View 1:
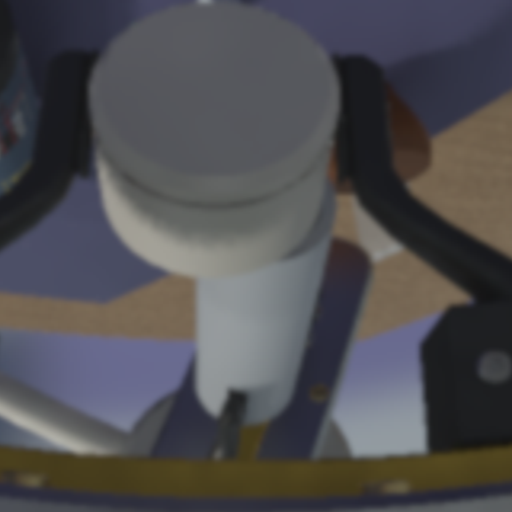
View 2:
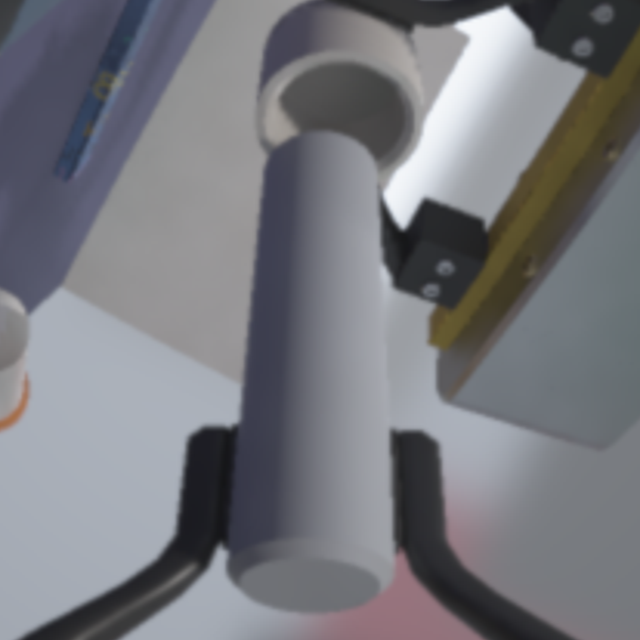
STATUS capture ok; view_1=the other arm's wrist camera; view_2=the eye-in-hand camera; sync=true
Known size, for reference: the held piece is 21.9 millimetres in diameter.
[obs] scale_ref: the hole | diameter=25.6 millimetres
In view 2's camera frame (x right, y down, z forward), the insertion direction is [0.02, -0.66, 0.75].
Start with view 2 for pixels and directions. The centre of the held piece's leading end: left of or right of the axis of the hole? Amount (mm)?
4 mm left
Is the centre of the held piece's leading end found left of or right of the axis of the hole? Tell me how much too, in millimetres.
4 mm left
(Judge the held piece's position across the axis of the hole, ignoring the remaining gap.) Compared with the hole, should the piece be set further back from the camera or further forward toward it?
Further forward
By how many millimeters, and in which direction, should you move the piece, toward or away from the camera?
8 mm toward the camera
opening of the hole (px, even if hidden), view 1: (212, 182)
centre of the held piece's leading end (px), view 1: (267, 195)
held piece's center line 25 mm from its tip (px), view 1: (259, 269)
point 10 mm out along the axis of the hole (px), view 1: (211, 216)
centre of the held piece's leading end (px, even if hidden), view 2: (320, 171)
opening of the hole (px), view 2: (339, 123)
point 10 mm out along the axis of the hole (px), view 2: (340, 155)
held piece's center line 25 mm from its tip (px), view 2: (318, 262)
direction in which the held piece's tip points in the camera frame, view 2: [0.02, -0.66, 0.75]
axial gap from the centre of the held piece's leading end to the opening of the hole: 5 mm
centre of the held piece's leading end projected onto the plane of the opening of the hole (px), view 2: (320, 155)
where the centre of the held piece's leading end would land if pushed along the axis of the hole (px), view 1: (269, 178)
